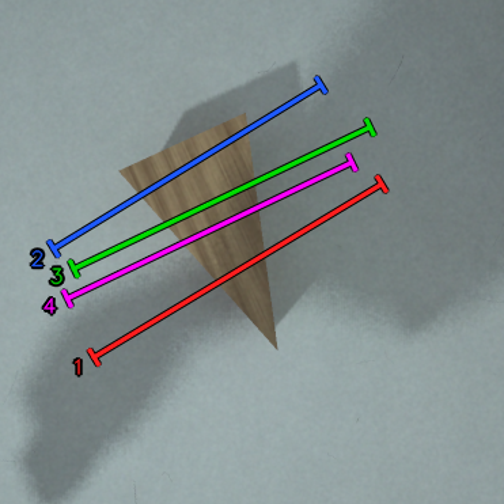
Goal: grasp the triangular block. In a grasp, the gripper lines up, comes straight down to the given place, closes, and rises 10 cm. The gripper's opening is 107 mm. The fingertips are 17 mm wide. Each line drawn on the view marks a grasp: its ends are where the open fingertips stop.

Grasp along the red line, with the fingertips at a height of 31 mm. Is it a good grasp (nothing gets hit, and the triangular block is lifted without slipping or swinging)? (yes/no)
yes
